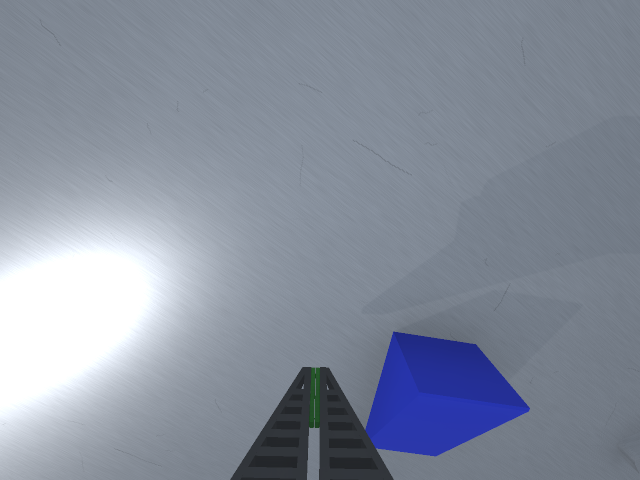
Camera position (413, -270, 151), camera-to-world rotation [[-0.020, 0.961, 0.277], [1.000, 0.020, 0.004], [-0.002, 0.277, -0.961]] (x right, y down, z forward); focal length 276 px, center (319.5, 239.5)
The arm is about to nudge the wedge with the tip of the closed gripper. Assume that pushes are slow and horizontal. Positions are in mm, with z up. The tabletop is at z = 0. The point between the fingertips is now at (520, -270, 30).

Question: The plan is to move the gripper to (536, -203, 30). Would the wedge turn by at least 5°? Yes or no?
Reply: Yes
